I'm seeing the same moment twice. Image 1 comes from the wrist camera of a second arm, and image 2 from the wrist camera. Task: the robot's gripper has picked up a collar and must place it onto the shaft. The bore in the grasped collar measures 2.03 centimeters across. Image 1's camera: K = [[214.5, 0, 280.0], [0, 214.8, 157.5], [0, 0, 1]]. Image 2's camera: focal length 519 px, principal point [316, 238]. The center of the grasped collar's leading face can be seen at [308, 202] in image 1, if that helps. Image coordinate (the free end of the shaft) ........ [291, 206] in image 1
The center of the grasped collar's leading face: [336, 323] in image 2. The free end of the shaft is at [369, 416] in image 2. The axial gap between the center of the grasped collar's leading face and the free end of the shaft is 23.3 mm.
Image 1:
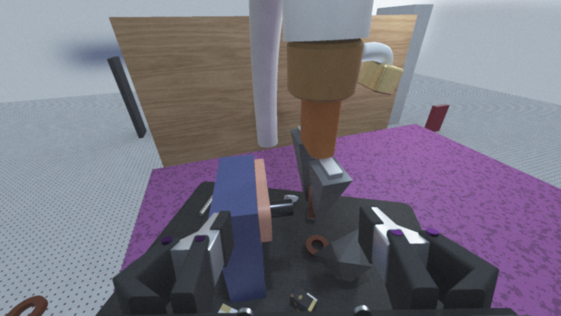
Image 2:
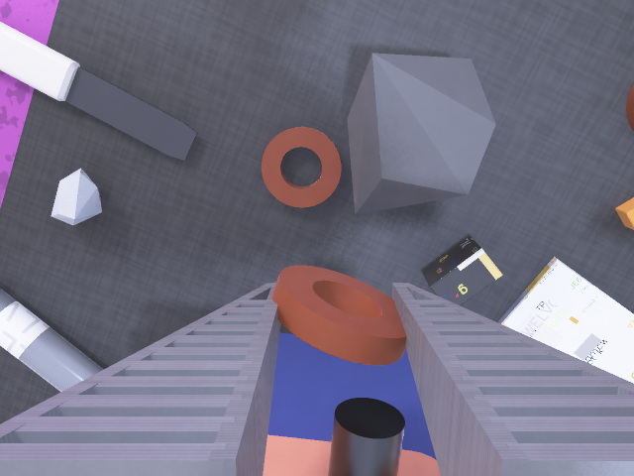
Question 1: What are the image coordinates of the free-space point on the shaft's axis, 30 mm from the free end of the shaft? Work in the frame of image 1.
[316, 204]
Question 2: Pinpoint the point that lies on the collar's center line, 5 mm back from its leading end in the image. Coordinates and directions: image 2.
[343, 308]
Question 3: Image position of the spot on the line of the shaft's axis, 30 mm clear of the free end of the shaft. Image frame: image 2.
[382, 314]
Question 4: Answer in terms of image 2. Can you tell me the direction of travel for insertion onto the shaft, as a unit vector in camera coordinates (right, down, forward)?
[-0.09, 0.97, 0.24]
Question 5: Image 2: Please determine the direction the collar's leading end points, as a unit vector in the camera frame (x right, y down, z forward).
[-0.35, 0.90, 0.25]
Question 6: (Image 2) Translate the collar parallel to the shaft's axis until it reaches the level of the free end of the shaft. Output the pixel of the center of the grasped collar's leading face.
[328, 399]
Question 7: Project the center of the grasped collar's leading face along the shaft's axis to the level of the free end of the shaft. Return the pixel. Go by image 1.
[290, 204]
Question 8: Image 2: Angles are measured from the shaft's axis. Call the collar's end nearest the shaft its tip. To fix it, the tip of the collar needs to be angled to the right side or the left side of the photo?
It needs to be angled to the right side.
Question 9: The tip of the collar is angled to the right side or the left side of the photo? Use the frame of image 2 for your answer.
It is angled to the left side.
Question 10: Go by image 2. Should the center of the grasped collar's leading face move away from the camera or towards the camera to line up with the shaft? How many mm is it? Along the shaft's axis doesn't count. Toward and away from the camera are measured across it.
6 mm towards
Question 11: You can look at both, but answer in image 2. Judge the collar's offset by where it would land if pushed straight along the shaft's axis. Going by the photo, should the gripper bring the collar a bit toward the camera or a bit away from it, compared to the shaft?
A bit toward the camera, 6 mm.
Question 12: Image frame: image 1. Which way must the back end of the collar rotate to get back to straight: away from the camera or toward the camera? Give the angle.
Away from the camera, 11°
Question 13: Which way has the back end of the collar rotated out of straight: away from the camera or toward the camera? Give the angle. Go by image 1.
Toward the camera, 11°
